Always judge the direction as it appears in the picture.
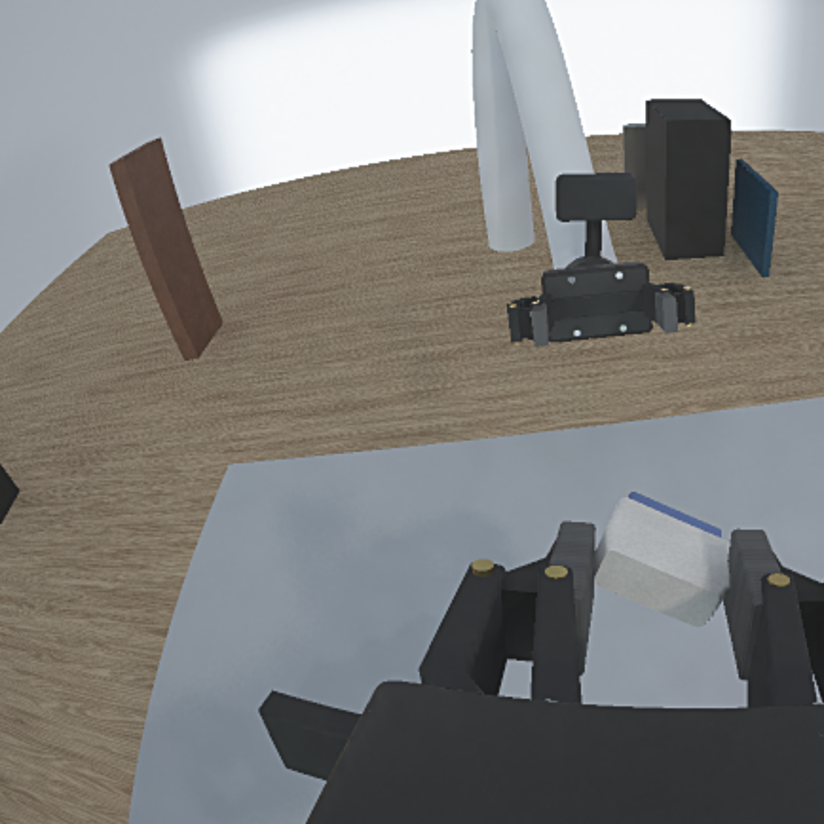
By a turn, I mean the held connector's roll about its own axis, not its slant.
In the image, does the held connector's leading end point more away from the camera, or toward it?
away

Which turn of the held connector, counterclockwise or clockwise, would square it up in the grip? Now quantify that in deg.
counterclockwise, 20 degrees

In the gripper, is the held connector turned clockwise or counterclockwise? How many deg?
clockwise, 20 degrees
